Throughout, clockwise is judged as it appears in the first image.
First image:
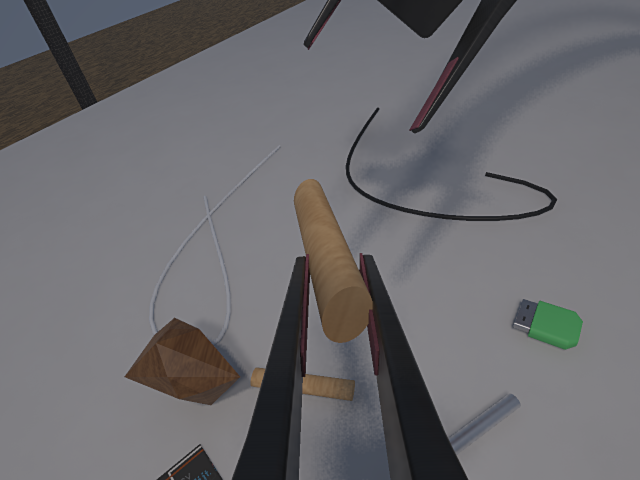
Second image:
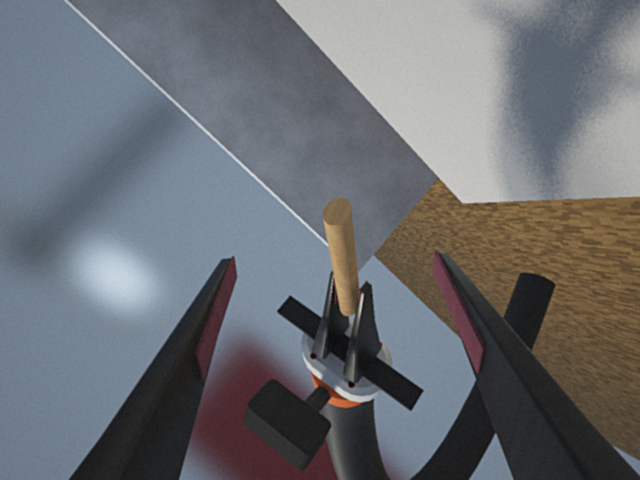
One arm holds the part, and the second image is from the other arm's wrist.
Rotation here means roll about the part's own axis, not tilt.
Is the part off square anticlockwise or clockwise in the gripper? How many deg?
18° clockwise
